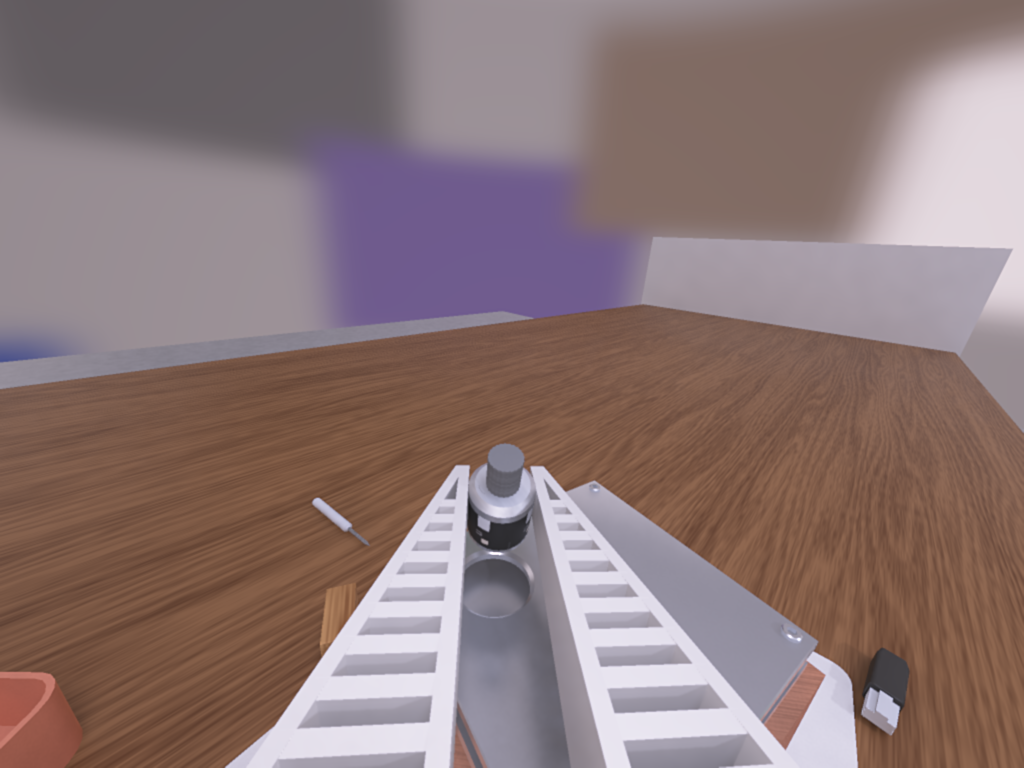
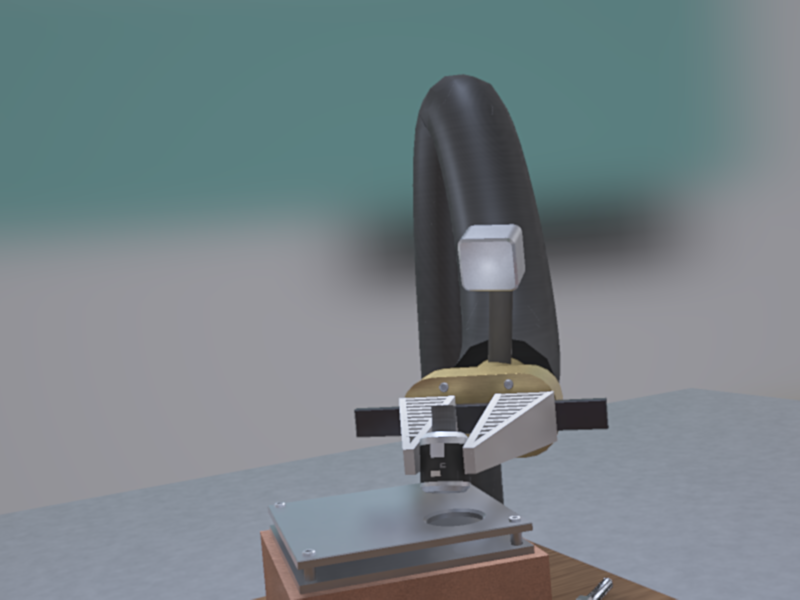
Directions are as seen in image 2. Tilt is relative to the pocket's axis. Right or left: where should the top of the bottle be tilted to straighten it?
left
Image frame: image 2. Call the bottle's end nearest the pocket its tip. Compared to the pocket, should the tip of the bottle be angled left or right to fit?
Right.
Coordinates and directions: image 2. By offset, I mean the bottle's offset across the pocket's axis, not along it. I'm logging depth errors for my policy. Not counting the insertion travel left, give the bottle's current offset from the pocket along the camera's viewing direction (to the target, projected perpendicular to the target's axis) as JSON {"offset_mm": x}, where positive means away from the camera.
{"offset_mm": -9}
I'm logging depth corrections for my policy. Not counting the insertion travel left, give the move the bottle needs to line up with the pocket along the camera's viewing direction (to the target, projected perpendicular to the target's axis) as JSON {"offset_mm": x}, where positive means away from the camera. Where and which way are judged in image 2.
{"offset_mm": 9}
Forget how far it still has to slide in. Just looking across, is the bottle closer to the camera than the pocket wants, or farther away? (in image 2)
closer
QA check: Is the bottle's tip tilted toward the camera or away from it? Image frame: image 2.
The tip is tilted 18° toward the camera.
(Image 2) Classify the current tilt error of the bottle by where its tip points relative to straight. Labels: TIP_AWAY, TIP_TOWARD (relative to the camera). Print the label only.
TIP_TOWARD
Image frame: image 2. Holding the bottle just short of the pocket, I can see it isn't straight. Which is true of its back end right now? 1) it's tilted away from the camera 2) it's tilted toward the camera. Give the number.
1
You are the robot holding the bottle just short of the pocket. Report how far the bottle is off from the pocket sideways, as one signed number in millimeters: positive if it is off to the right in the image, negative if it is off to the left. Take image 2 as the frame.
-3 mm
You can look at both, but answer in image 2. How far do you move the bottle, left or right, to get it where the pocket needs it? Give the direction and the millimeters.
3 mm right
